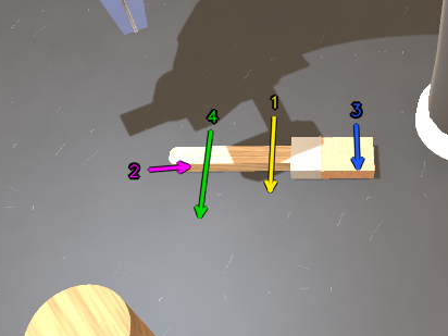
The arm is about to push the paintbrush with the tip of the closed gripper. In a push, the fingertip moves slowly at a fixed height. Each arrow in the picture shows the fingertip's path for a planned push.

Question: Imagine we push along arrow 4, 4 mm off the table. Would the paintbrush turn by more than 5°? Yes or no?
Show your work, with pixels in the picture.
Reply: The push goes from [210, 131] to [199, 216].
In the picture, it goes mostly down.
The center of mass is at [286, 158].
The push's line passes left of the center of mass.
Pushing down, left of the center of mass, turns it counterclockwise.
Answer: Yes
